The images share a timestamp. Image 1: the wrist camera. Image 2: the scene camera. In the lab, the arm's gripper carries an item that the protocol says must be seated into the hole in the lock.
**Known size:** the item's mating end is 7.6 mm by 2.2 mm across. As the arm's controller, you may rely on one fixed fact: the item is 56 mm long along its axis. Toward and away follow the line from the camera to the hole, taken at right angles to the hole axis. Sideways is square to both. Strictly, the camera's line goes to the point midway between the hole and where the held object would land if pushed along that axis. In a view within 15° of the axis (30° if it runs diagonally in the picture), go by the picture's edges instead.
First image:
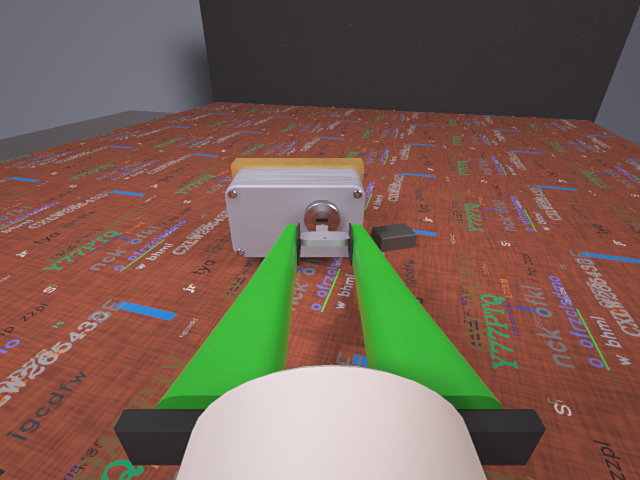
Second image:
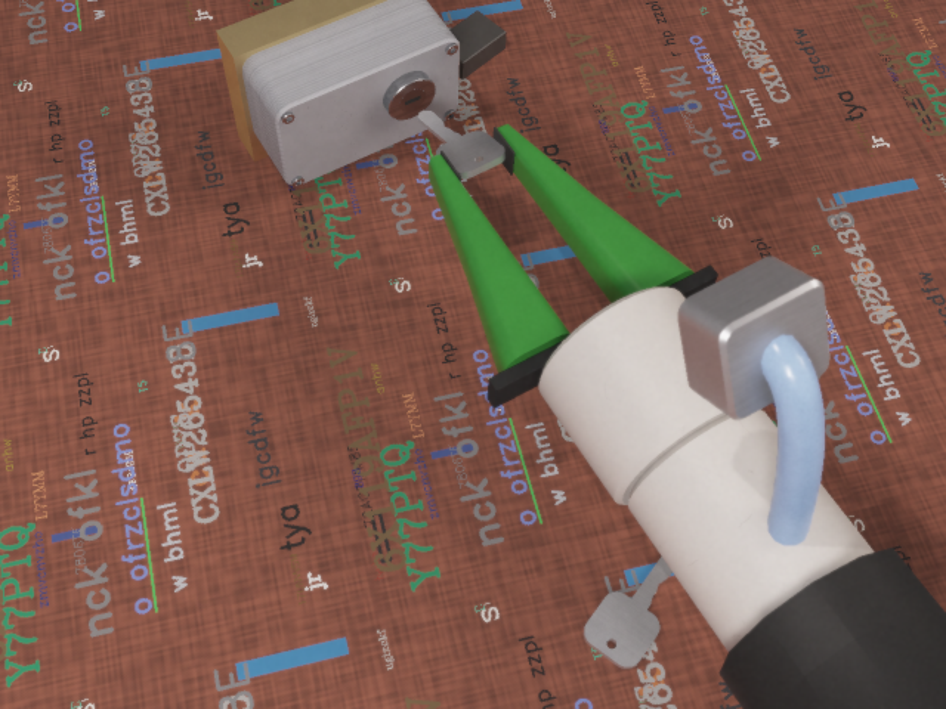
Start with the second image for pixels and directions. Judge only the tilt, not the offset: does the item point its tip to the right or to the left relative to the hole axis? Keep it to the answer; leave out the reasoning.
Left

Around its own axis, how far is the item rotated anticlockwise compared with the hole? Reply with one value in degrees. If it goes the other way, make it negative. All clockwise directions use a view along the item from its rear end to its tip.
0

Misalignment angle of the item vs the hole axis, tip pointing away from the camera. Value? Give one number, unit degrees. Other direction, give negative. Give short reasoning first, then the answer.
If it were straight, the item would be seen about 56° from end-on
It's seen about 39° from end-on
Its rear end leans 56 - 39 = 17° nearer to the camera, so its tip points further from the camera
Final answer: 17
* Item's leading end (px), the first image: (321, 226)
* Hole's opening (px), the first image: (321, 220)
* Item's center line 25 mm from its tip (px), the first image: (323, 232)
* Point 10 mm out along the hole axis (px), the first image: (322, 227)
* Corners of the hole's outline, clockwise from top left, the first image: (316, 218), (327, 218), (327, 221), (316, 221)
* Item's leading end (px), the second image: (422, 113)
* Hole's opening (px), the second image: (412, 100)
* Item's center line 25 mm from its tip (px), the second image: (449, 136)
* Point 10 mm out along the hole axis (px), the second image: (423, 115)
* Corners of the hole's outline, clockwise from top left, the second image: (405, 101), (420, 95), (420, 99), (405, 105)
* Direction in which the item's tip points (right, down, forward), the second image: [-0.51, -0.54, 0.66]
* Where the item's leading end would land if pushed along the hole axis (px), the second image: (412, 100)
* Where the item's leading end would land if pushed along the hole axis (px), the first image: (321, 220)
